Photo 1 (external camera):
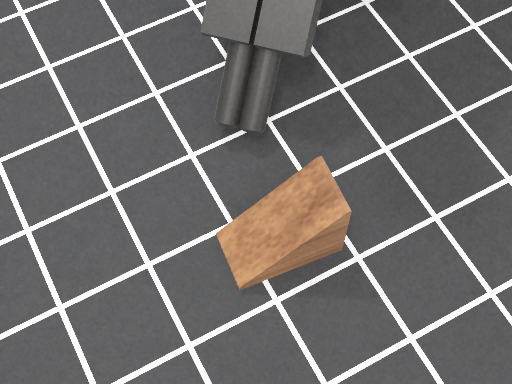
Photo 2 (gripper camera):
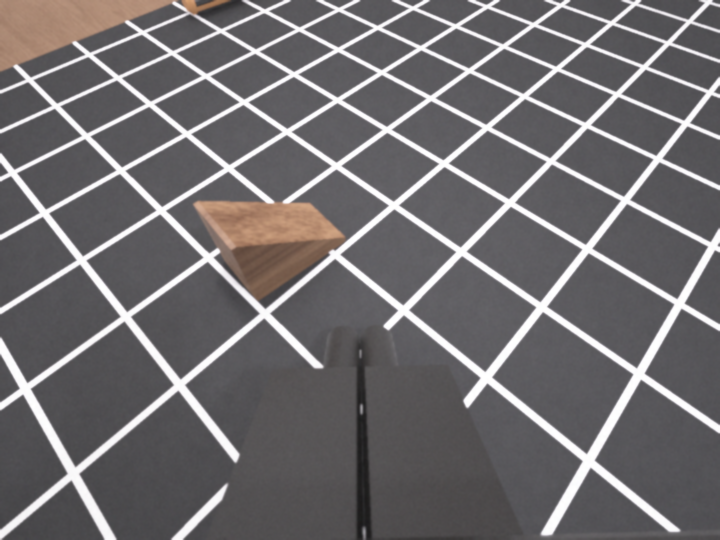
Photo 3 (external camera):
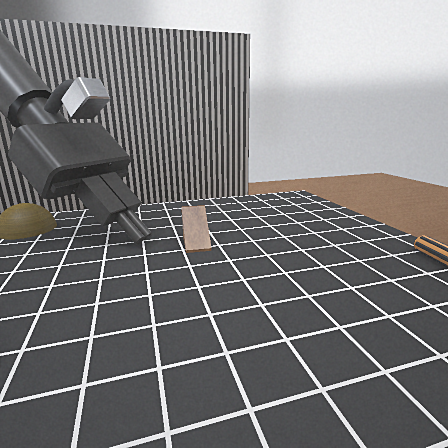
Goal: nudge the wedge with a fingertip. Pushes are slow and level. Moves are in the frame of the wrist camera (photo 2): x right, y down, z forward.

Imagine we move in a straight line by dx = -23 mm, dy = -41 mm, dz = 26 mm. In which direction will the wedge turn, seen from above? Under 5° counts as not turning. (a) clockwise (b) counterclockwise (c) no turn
b
